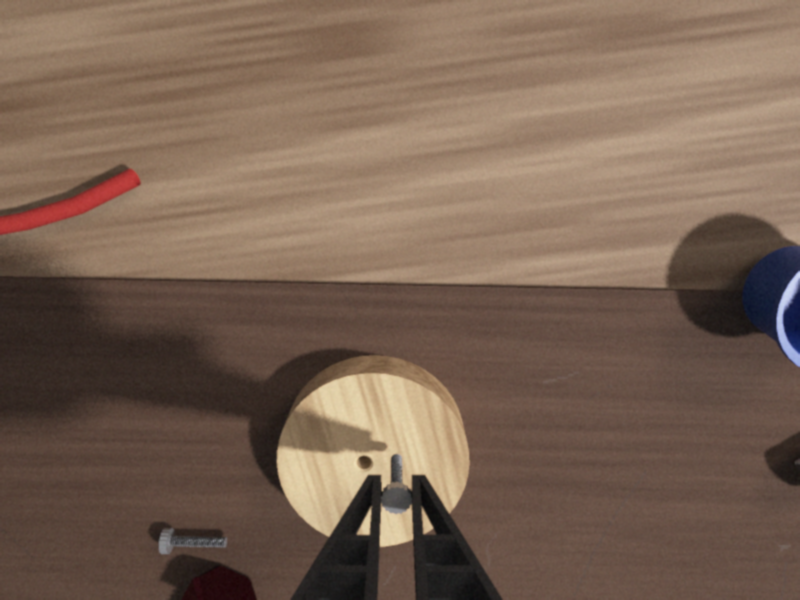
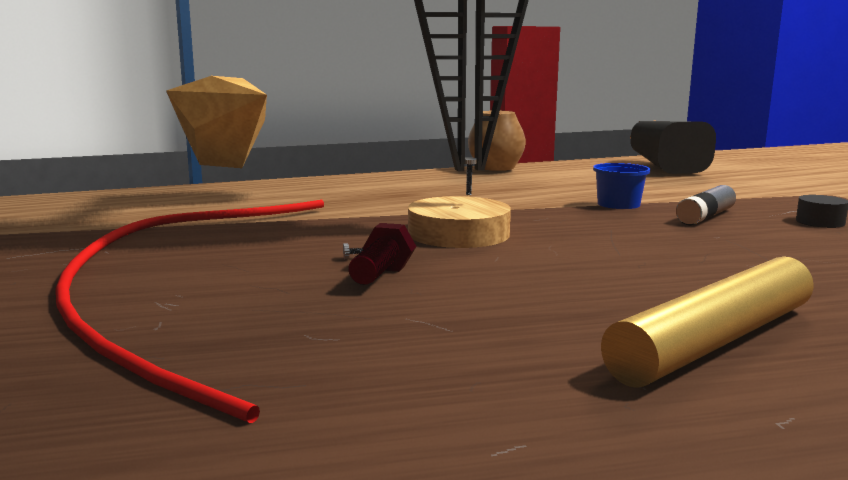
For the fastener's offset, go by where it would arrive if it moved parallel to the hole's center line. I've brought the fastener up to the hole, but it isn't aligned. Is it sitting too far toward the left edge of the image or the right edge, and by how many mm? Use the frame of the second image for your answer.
The right edge, 7.0 mm
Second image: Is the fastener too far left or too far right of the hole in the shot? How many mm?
Right, 7.0 mm
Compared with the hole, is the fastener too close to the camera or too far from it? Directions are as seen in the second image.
Too far
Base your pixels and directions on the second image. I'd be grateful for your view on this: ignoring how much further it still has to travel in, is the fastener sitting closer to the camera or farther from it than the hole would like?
farther
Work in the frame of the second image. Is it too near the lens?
No
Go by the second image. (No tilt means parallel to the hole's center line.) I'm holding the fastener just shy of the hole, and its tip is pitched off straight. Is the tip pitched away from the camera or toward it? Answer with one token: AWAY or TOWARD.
AWAY
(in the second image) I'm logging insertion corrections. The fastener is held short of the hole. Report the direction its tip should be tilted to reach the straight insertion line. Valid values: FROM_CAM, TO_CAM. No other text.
TO_CAM
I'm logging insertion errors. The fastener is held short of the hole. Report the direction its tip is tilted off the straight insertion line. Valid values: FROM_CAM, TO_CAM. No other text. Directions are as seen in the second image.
FROM_CAM
